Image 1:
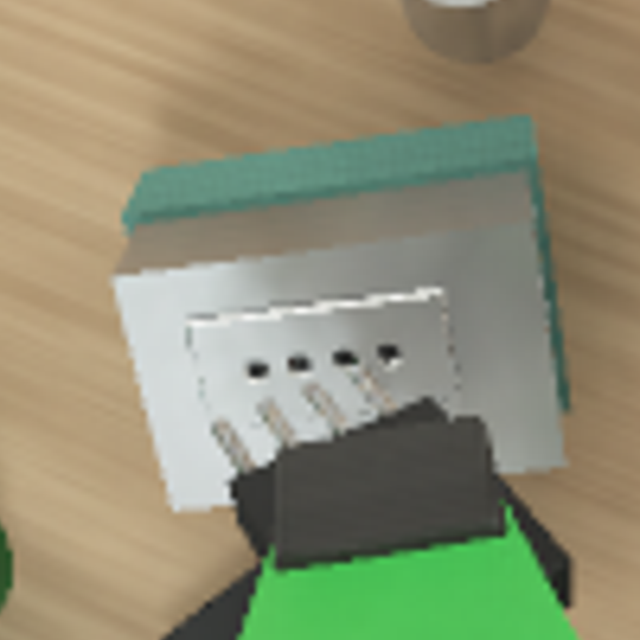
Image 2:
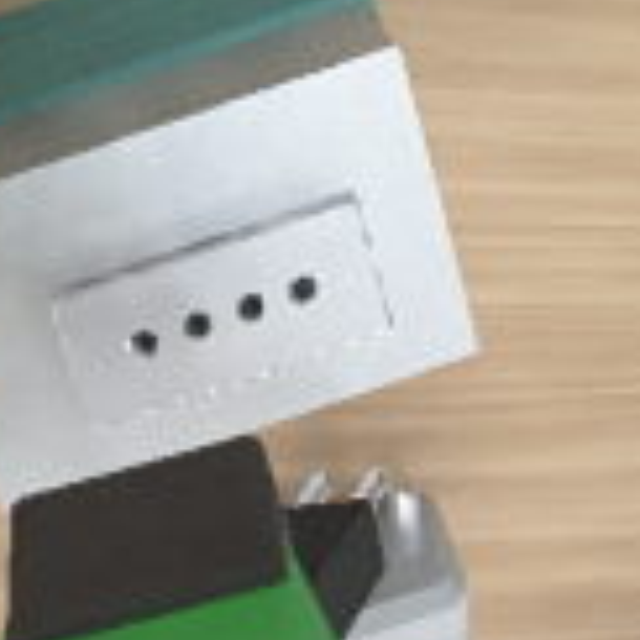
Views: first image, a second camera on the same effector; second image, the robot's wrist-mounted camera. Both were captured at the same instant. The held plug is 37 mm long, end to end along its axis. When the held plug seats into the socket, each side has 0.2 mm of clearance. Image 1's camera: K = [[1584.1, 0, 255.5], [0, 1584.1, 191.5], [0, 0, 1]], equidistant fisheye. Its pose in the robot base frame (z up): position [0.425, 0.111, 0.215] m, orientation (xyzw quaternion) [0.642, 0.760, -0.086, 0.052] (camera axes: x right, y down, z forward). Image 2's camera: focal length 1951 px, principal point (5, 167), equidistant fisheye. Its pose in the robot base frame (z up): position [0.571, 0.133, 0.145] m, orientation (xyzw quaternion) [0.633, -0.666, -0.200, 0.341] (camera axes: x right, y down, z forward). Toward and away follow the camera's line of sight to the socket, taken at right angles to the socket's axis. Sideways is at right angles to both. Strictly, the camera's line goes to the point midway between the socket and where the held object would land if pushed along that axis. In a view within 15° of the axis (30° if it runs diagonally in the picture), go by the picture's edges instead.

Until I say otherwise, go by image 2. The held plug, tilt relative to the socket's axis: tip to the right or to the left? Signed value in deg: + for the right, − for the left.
26
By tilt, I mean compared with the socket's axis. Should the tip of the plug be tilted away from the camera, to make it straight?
No
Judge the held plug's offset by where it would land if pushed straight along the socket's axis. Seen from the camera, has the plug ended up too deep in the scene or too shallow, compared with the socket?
Too deep
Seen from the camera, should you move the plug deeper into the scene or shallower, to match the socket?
Shallower
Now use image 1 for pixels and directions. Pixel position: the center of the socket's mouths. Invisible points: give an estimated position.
(322, 363)
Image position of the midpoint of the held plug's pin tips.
(289, 398)
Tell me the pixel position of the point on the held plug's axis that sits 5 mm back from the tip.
(309, 426)
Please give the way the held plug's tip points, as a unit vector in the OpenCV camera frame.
[-0.38, -0.44, 0.81]
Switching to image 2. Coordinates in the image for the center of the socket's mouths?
(224, 317)
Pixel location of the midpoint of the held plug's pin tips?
(294, 487)
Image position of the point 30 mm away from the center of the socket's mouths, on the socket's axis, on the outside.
(289, 476)
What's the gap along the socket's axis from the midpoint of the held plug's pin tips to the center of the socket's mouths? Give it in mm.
20.2 mm
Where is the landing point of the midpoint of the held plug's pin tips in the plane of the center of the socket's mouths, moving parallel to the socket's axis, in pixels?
(251, 381)
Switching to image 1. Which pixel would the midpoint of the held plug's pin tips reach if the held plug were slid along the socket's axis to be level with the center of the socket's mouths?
(306, 308)
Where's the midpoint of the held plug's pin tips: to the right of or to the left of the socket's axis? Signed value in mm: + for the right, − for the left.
-2.9
